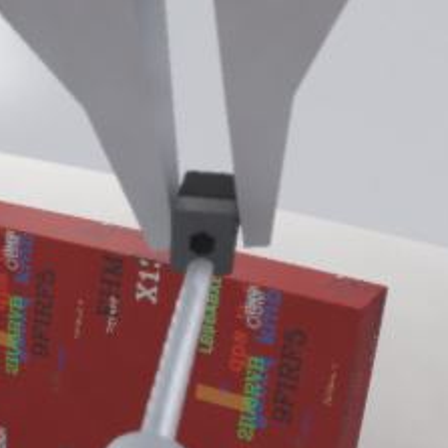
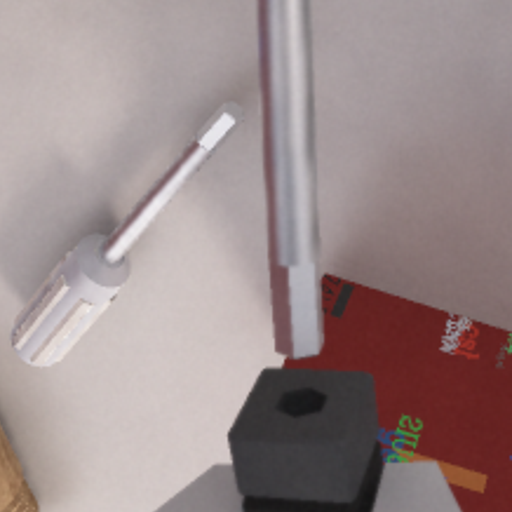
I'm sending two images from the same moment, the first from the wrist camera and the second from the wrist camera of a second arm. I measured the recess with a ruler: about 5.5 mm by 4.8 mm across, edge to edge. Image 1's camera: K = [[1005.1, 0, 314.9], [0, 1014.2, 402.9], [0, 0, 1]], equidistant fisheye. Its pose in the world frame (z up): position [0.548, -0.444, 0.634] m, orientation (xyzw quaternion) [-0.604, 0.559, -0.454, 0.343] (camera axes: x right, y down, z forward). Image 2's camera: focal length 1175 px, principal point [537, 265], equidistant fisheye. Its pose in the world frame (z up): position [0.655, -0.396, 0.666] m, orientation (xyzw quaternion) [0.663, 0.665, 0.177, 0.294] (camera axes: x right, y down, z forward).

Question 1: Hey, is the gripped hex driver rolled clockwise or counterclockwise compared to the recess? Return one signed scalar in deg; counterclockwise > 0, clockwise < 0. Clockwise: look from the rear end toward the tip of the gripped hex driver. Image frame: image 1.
3
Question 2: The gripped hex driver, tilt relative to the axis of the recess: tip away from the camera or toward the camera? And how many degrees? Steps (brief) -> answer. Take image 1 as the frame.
If it were straight, the gripped hex driver would be seen about 26° from end-on
It's seen about 32° from end-on
Its rear end leans 32 - 26 = 6° away from the camera, so its tip points toward the camera
So: Toward, 6°
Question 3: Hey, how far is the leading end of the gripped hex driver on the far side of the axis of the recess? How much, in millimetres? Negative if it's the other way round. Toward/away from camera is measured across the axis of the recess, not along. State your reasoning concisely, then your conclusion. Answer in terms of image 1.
Image 1: tip at [201, 268], recess at [201, 244]
Image 2: tip at [299, 349], recess at [301, 402]
Let g be the gap along the axis, d the offset away from image 1's camera, and s the offset to the right in image 1
s ≈ 1.0 mm
In image 1 it looks 4.5 mm out along the axis: 0.42 g + 0.91 d - 0.01 s = 4.5
In image 2 it looks 5.2 mm out along the axis: 0.84 g + 0.47 d + 0.27 s = 5.2
Solving: g = 4.2 mm, d = 3.0 mm
So: 3.0
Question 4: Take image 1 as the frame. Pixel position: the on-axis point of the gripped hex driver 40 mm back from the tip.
[166, 399]
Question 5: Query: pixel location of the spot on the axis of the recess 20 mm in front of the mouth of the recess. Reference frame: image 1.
[190, 291]
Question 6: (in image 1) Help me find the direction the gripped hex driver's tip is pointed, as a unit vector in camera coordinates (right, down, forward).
[0.04, -0.61, 0.79]
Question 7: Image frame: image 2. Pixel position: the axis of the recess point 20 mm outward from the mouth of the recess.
[276, 218]
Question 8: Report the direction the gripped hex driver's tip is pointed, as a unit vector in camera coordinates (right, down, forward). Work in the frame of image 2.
[-0.03, 0.93, 0.38]
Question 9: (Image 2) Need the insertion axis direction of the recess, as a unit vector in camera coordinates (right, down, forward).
[0.02, 0.89, 0.46]
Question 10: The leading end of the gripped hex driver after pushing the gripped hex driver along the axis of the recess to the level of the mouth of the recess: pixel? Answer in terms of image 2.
[304, 384]
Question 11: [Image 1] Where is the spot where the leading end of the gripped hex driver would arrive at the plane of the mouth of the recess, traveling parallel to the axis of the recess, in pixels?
[203, 259]
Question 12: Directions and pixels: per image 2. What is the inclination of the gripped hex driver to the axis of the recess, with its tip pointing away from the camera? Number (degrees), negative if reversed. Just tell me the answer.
-4
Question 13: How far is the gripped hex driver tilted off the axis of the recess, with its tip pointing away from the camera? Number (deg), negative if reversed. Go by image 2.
-4
